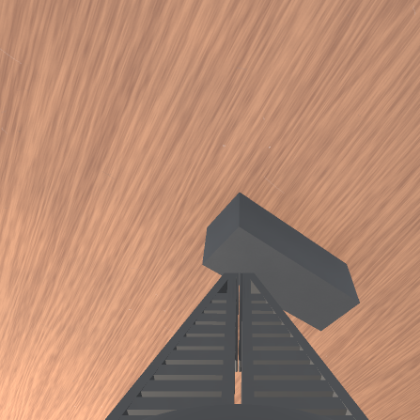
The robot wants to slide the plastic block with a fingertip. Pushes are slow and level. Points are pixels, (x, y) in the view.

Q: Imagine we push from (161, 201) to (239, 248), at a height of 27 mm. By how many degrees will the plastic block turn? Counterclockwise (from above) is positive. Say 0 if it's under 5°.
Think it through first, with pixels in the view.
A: In the view, it goes mostly right.
The center of mass is at (281, 264). Projected to the push's height, it's at (283, 275).
The push's line passes through the center of mass.
Pushing right, through the center of mass, slides it with almost no turn.
Answer: 0
